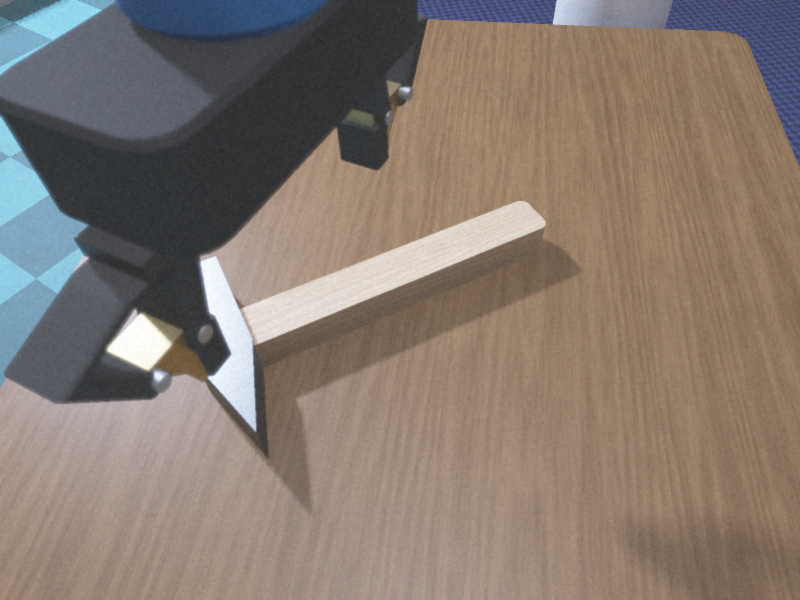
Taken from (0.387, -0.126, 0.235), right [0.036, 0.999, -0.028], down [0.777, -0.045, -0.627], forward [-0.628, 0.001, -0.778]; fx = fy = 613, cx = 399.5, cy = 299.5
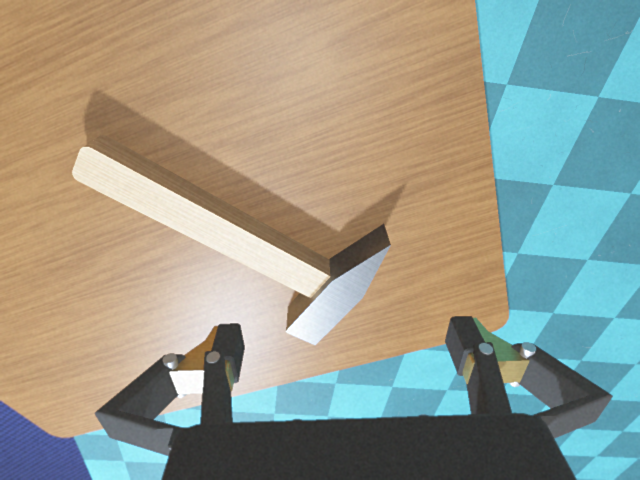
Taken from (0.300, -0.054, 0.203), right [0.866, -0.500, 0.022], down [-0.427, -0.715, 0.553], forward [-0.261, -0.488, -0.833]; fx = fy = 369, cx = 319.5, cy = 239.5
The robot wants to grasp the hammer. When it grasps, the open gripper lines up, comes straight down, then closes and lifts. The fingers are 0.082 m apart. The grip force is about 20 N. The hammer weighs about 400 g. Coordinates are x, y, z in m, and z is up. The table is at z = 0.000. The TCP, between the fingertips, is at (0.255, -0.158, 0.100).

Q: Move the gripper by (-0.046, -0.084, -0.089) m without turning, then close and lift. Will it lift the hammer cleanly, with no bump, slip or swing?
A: No
